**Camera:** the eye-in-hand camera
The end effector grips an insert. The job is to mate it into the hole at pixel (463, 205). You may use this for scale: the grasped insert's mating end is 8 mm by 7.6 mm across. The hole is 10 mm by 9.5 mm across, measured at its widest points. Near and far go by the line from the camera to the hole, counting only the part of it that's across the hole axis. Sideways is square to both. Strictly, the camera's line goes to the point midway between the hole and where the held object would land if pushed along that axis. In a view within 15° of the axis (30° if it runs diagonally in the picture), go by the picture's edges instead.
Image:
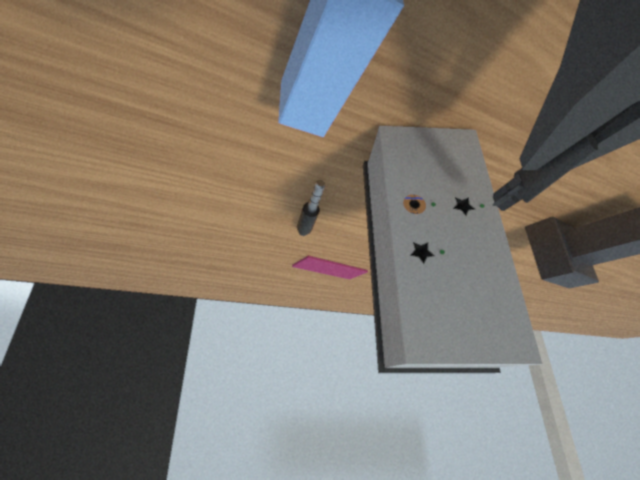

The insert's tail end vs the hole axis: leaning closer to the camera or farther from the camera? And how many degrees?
1 deg farther
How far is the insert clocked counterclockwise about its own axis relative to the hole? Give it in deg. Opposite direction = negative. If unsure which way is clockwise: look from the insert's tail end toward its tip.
4
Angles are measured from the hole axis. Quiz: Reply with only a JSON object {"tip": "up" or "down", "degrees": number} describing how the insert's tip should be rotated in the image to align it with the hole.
{"tip": "down", "degrees": 5}
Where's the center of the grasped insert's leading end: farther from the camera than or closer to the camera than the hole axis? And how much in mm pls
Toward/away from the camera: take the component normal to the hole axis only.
3 mm farther
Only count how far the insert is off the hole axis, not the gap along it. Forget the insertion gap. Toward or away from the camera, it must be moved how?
Toward the camera
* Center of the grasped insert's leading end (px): (498, 203)
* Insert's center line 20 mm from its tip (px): (539, 174)
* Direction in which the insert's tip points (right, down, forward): [-0.13, 0.36, 0.92]
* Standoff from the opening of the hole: 9 mm
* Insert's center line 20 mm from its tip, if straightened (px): (534, 170)
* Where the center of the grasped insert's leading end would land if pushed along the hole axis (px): (485, 214)
